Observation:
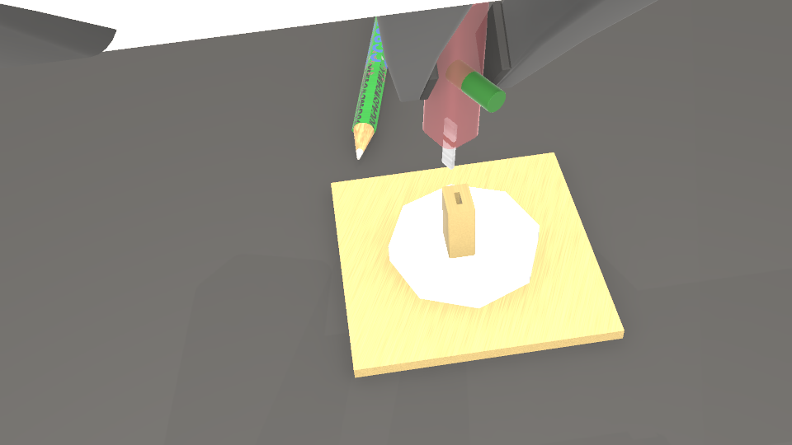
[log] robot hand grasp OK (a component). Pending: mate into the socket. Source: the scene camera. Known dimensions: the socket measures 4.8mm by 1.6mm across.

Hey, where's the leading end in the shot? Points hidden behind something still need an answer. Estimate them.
[447, 165]
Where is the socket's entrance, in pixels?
[458, 198]
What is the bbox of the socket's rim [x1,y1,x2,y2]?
[453, 192, 462, 204]
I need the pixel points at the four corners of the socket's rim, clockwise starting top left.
[453, 192], [459, 192], [462, 203], [456, 204]
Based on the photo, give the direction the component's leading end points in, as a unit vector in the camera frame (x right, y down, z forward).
[0.00, 0.68, 0.73]
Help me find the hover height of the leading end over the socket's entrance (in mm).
5.4
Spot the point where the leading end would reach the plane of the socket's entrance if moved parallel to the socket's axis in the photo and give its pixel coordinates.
[448, 179]
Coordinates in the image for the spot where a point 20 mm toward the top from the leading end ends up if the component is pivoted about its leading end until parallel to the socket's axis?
[446, 110]
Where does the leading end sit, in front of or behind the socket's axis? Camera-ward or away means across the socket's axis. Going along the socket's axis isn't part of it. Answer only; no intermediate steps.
Behind
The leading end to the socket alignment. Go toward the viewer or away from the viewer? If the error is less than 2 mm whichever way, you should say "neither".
Toward
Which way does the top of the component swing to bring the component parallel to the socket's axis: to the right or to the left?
Left
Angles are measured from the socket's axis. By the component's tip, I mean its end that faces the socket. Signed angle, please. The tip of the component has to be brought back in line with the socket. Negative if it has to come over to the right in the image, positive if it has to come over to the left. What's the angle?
-3.9°
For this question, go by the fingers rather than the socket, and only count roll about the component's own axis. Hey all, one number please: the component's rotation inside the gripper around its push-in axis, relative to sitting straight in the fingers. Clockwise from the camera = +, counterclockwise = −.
-30.3°
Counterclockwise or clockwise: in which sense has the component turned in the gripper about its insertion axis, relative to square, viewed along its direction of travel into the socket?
Counterclockwise
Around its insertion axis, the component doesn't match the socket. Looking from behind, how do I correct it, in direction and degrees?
Clockwise by 30.4°
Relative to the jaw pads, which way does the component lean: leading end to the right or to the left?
Left
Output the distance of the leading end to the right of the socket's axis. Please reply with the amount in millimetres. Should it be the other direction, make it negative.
-2.7
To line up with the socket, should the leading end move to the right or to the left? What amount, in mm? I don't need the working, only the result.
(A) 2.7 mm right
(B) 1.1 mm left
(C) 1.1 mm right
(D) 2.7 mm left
A
